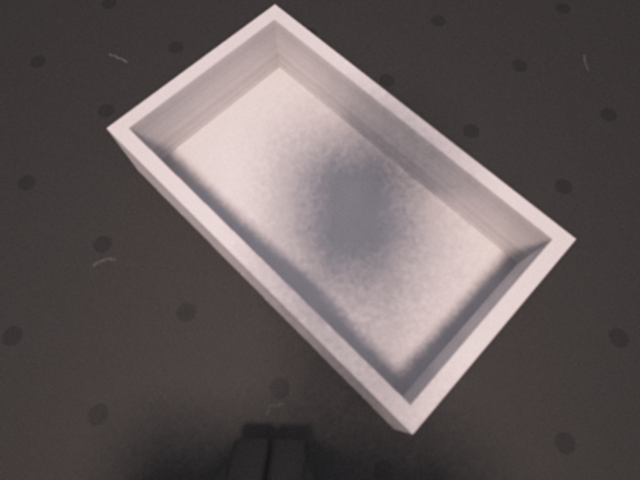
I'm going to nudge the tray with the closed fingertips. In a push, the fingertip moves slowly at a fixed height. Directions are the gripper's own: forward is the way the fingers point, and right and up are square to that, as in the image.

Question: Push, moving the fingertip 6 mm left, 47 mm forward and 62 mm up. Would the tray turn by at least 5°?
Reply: Yes.

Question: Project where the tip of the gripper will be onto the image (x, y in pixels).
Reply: [268, 173]

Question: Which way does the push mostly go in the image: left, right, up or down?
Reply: up

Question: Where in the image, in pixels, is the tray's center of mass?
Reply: [329, 206]

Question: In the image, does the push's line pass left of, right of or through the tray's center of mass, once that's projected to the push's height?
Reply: Left of it
